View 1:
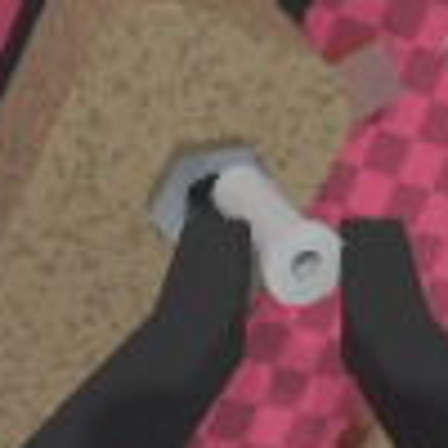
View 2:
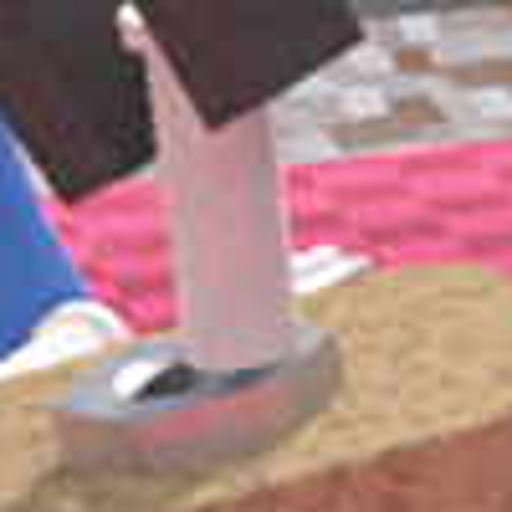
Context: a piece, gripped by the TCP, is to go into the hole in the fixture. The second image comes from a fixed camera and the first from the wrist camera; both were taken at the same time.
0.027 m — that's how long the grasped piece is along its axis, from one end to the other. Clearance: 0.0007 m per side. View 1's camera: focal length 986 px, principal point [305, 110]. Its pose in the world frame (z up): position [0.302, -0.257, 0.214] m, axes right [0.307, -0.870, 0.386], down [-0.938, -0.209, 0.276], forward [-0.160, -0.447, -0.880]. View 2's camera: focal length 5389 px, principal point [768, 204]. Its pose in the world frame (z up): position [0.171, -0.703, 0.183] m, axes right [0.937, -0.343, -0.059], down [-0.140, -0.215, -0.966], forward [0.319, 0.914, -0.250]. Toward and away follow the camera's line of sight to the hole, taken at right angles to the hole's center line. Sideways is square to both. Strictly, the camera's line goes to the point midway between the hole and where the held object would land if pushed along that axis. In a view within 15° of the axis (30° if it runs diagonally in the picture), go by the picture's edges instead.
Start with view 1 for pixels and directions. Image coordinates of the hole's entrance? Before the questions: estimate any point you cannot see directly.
[217, 204]
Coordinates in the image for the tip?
[239, 190]
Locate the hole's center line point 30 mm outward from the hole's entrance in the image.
[269, 315]
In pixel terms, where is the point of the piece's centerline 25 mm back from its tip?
[300, 259]
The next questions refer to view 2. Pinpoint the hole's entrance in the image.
[191, 368]
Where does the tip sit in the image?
[243, 351]
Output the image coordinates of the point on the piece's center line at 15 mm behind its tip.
[220, 160]
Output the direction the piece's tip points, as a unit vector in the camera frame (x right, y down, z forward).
[0.09, 0.95, 0.29]
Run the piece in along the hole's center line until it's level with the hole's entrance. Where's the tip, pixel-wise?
[245, 360]
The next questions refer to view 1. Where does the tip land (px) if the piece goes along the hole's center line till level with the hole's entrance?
[238, 187]
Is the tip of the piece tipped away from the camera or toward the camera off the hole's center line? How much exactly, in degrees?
Away, 4°
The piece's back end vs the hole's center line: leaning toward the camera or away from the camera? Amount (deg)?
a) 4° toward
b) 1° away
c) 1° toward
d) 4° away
a
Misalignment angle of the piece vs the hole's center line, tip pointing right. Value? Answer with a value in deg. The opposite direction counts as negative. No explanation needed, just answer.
-7
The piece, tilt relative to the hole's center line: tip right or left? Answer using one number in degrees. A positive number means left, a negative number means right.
7
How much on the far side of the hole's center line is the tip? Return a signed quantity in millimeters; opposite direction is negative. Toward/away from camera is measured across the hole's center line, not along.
-1
